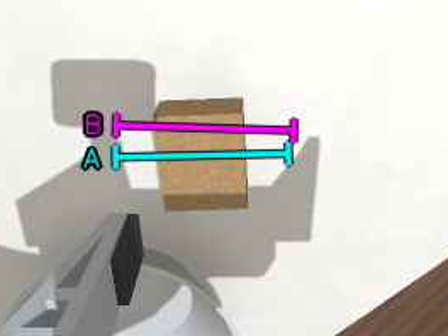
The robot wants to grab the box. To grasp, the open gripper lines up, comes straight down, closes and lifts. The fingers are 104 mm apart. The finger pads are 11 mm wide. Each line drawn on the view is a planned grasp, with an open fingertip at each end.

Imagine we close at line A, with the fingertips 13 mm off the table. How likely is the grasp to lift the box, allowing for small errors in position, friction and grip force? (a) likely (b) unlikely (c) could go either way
a
